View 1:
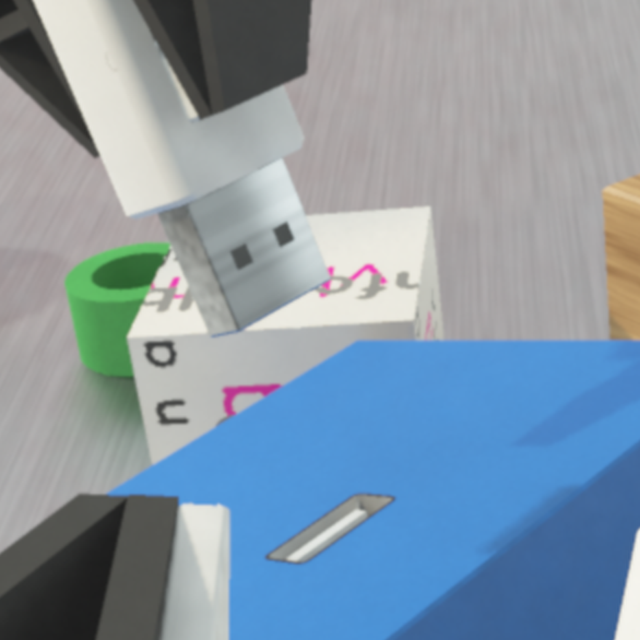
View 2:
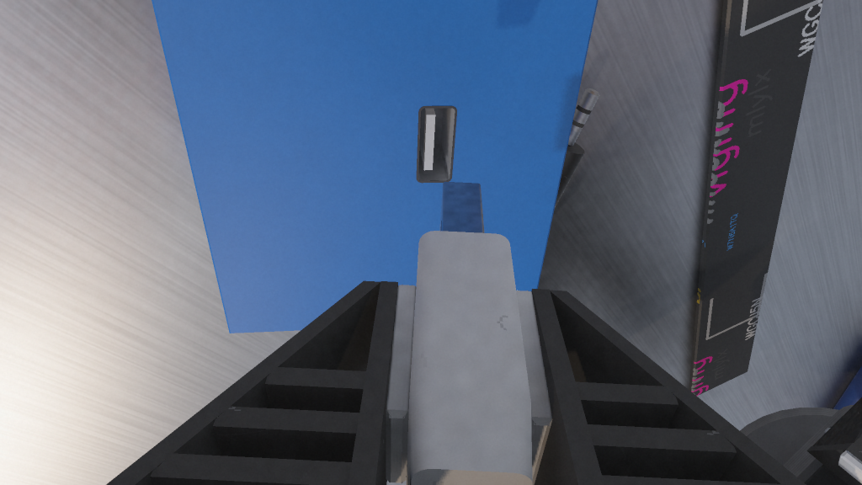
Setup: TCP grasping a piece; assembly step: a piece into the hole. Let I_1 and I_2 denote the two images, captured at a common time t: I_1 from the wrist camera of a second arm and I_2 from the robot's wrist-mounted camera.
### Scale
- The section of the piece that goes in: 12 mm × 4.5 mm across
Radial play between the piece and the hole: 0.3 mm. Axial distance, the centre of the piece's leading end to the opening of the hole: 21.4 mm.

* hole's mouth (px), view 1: (331, 527)
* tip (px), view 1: (271, 308)
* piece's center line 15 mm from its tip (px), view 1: (205, 150)
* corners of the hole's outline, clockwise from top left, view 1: (265, 557), (356, 494), (394, 498), (303, 563)
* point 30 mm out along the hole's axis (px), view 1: (231, 221)
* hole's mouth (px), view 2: (435, 145)
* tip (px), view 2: (458, 222)
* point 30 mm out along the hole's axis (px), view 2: (465, 274)
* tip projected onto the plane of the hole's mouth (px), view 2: (438, 139)
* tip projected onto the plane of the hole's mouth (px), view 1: (341, 522)
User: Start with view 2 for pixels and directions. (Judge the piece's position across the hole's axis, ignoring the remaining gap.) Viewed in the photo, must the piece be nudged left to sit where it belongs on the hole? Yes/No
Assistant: Yes
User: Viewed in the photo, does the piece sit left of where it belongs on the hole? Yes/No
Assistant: No
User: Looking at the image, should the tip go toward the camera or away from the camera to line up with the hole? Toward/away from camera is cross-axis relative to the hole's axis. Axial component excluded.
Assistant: away
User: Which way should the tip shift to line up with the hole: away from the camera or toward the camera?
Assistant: away
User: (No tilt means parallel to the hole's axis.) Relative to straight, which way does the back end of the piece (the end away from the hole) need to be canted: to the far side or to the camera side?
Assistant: Far side
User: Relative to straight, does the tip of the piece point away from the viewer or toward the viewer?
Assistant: away
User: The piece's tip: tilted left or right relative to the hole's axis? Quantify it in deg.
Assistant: right, 7 deg
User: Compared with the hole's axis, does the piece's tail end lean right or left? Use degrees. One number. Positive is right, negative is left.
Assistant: -7
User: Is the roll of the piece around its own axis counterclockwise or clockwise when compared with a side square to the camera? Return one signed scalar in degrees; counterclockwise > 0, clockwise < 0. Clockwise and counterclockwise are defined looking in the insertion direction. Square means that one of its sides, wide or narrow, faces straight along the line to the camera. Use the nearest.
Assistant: -5
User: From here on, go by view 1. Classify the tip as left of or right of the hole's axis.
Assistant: right
